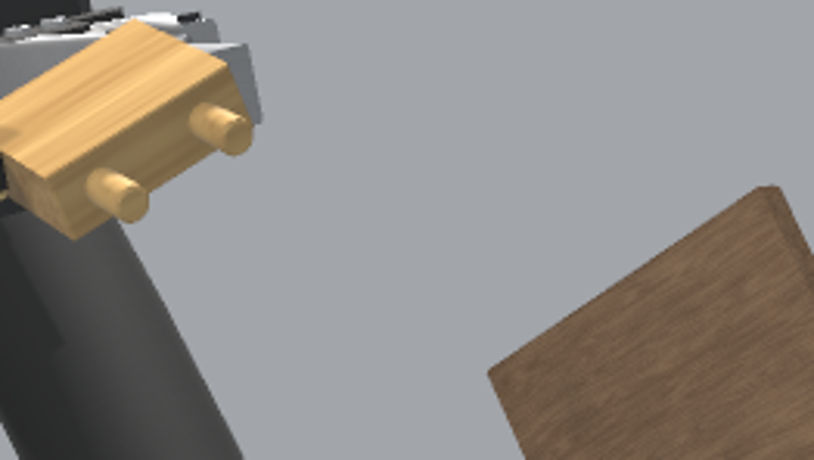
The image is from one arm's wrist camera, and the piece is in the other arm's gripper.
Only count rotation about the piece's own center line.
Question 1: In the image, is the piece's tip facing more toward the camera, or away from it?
Toward

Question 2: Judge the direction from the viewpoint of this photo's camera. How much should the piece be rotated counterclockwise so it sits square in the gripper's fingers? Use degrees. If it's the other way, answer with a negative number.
-18

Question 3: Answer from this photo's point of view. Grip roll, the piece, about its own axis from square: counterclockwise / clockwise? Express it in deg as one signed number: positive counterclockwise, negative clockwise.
18
